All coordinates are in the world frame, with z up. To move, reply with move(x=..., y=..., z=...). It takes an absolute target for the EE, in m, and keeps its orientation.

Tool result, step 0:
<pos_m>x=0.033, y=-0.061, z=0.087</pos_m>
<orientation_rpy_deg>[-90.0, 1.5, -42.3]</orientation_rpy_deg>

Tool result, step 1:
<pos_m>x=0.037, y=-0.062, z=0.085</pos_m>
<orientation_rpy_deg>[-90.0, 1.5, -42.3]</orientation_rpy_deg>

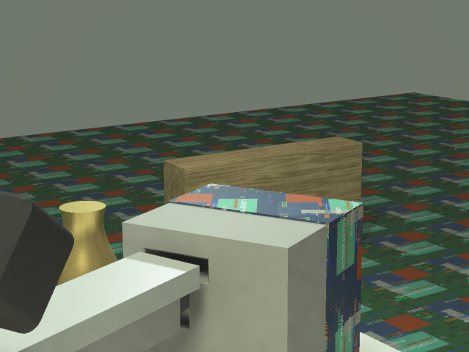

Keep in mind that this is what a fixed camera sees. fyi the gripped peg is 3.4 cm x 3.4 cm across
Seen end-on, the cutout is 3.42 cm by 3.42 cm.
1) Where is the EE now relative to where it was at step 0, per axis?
x=0.004, y=-0.001, z=-0.002
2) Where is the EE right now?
x=0.037, y=-0.062, z=0.085
